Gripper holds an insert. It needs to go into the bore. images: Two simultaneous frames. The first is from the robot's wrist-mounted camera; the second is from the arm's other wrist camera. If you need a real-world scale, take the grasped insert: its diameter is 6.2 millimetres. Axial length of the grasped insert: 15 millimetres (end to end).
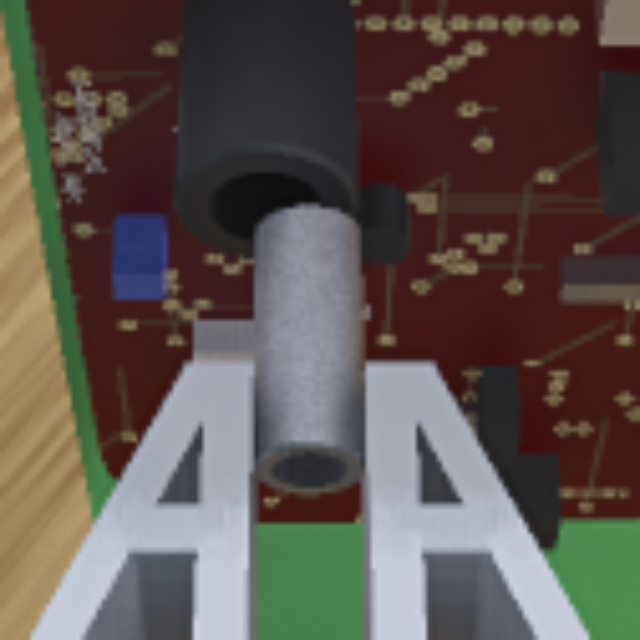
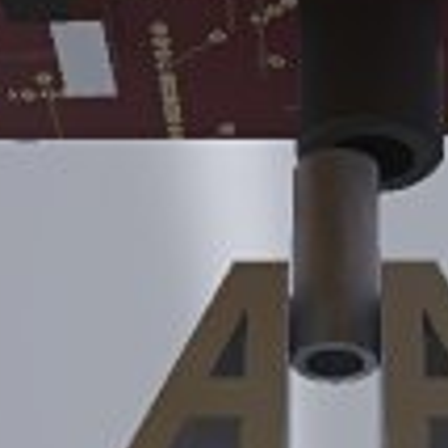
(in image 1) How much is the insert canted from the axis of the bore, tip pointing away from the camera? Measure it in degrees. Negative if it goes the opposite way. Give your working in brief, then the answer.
If it were straight, the insert would be seen about 52° from end-on
It's seen about 56° from end-on
Its rear end leans 56 - 52 = 4° further from the camera, so its tip points nearer to the camera
Answer: -4
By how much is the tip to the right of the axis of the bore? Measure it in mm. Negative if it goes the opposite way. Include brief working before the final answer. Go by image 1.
Tip at (307, 236), bore at (266, 207)
Gap along the axis ≈ 1.6 mm
Pushed straight in, it lands at (307, 214)
Its miss has a component of 41.8 px to the right
Scale that way ≈ 17.11 px/mm
Offset = 41.8 / 17.11 = 2.4 mm
Answer: +2.4
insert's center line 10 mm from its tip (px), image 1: (309, 385)
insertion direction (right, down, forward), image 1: [0.00, -0.85, 0.53]
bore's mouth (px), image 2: (370, 158)
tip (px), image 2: (336, 173)
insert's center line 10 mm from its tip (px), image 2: (335, 294)
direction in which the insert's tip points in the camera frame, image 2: [0.01, -0.87, 0.49]
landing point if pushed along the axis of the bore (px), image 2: (336, 154)
